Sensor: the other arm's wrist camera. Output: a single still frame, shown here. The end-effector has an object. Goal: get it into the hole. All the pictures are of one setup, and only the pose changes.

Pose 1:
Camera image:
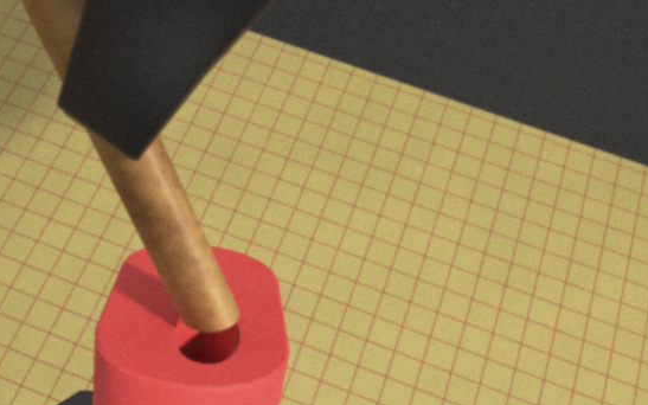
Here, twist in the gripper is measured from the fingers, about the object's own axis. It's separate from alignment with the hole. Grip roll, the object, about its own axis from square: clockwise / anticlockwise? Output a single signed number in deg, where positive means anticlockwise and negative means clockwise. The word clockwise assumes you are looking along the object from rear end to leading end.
26
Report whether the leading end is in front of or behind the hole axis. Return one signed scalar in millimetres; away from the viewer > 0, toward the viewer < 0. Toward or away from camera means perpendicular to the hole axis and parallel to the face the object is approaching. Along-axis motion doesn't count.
0.1
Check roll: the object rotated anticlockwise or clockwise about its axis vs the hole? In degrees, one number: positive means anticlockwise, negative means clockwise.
26
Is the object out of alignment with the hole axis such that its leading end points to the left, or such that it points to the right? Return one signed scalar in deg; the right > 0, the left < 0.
31
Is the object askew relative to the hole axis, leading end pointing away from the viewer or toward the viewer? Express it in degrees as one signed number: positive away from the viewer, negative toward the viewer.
-2
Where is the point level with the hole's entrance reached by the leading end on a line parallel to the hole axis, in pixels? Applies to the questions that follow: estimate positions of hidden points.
[206, 331]

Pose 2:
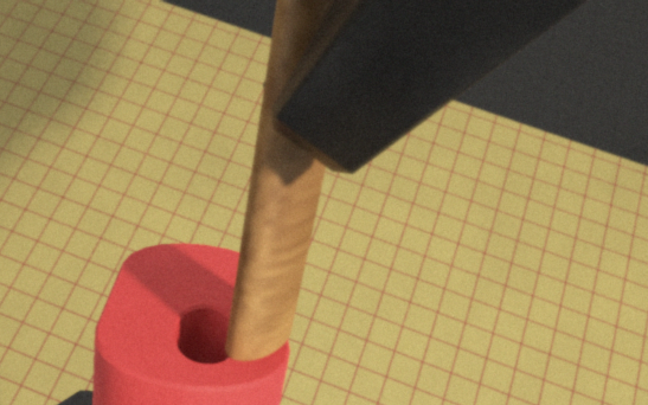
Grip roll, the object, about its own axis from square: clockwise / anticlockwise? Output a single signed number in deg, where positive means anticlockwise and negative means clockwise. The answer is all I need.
-28
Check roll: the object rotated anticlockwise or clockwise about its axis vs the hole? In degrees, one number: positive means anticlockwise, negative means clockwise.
-28
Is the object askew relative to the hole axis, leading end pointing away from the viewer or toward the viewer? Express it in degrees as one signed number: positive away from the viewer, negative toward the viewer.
2
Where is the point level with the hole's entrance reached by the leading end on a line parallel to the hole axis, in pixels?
[259, 339]
